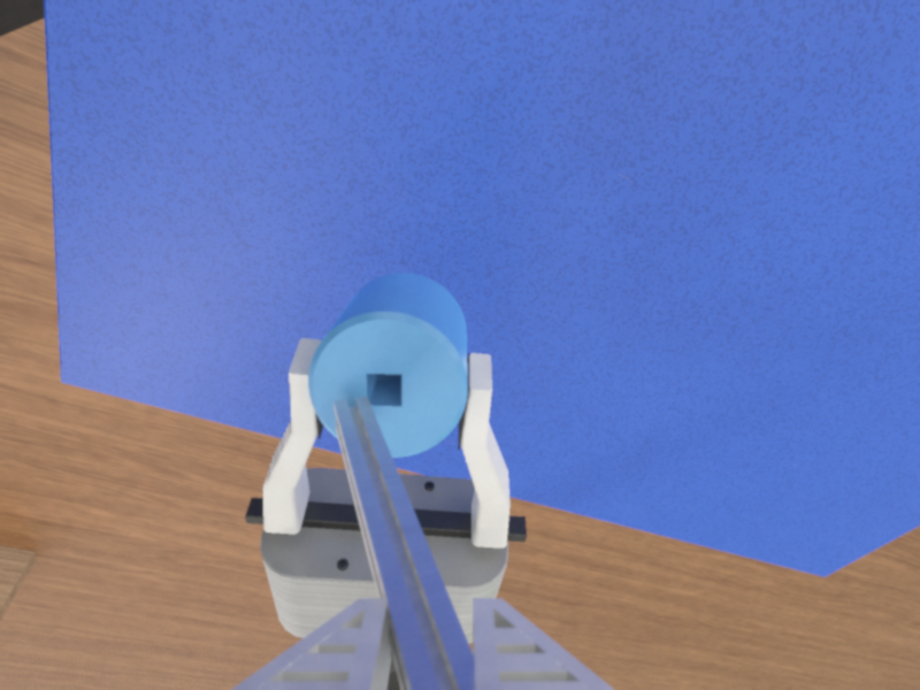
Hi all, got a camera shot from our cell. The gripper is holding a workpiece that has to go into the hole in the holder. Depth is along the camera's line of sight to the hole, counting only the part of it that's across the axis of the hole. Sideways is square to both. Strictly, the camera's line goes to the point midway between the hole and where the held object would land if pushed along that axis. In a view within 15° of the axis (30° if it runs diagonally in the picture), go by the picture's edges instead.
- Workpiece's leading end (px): (351, 413)
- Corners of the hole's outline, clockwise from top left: (366, 373), (401, 374), (401, 406), (367, 405)
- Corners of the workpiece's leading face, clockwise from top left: (333, 400), (367, 396), (369, 426), (336, 430)
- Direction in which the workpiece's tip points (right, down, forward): [-0.31, -0.33, 0.89]
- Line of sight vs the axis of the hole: 25 degrees
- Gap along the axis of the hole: 4 mm
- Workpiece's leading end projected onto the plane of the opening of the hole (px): (354, 407)
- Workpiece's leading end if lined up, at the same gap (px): (382, 395)

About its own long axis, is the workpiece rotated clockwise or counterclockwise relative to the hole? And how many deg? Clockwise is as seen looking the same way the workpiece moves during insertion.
Counterclockwise, 2 degrees

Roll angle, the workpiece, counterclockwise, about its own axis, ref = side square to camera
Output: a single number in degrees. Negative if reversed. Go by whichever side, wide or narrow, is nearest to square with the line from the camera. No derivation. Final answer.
-12

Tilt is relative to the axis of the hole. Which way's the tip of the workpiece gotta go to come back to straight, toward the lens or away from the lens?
Toward

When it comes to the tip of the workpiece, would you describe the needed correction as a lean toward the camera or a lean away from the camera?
Toward

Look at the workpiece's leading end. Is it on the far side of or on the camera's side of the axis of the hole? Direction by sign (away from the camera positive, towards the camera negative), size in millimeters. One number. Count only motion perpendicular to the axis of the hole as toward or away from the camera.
+9
